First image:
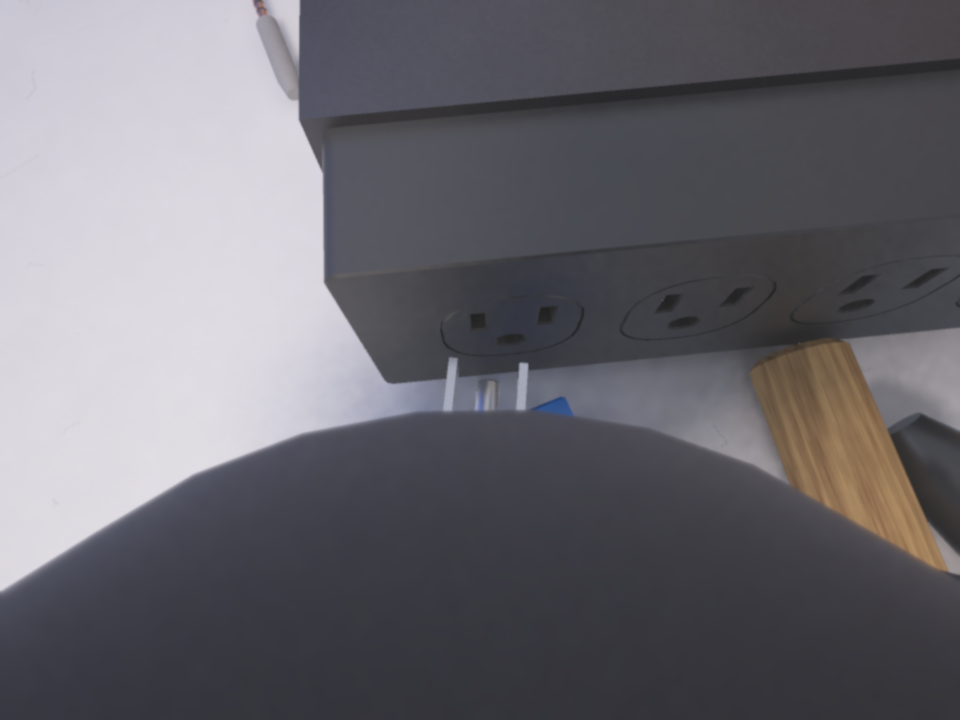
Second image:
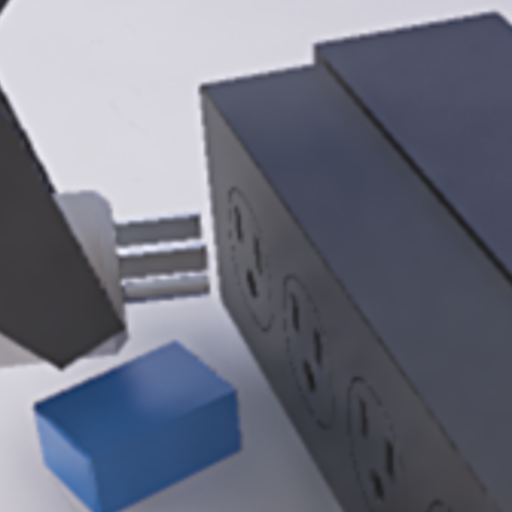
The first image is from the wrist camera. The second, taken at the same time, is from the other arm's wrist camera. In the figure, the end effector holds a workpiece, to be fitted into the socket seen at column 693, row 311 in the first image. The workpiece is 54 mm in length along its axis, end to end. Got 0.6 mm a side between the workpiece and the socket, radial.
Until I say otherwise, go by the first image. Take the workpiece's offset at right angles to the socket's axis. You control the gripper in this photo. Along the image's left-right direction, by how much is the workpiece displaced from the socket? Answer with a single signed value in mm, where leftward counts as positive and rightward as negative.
+40.5 mm

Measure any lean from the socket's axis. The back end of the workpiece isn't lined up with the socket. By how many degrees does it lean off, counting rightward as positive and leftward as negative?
-10°

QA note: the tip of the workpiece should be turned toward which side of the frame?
Left

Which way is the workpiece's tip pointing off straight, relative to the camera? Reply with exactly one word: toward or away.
away
